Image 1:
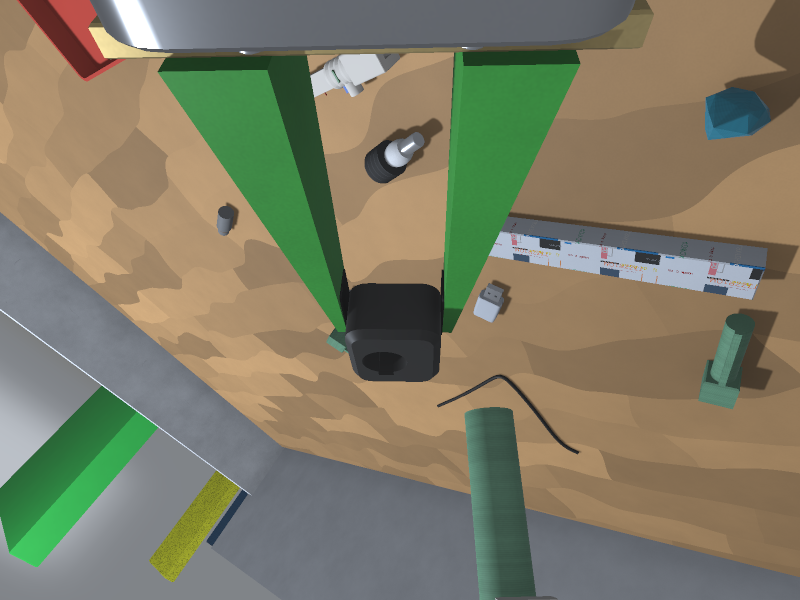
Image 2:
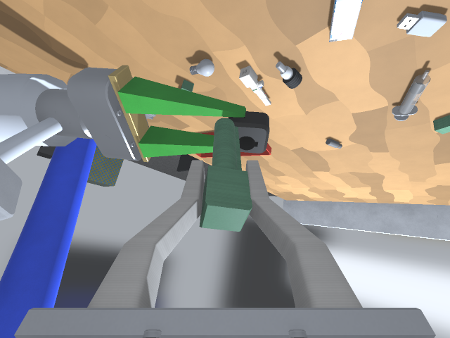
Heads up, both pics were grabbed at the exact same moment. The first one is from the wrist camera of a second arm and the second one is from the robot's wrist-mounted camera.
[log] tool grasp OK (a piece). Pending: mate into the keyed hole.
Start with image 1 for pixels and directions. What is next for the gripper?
Swing the piece's back end 3 degrees to the left and 8 degrees nearer to the camera, pivoting on its leading end. Twist it 12 degrees anticlockwise, as seen from its back end. Shift the piece 31.6 mm to the left and 14.7 mm further from the camera. Then push it straight in.
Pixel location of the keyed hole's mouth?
(384, 362)
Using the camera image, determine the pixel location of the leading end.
(488, 412)
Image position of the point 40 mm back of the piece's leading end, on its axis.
(505, 577)
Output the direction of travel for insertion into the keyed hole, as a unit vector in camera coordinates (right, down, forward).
[0.03, -0.83, 0.56]
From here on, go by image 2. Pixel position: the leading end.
(224, 126)
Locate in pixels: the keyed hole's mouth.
(246, 143)
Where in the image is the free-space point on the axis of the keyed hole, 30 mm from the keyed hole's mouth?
(243, 168)
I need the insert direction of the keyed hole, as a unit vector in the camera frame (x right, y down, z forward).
[0.14, -0.72, 0.68]
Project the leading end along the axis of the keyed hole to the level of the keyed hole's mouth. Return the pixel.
(228, 108)
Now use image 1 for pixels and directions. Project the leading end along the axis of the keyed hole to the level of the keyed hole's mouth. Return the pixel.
(483, 341)
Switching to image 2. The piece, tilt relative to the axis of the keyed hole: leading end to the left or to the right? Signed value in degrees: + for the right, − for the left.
-8
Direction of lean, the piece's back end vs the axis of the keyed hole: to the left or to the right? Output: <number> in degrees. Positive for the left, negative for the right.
-8
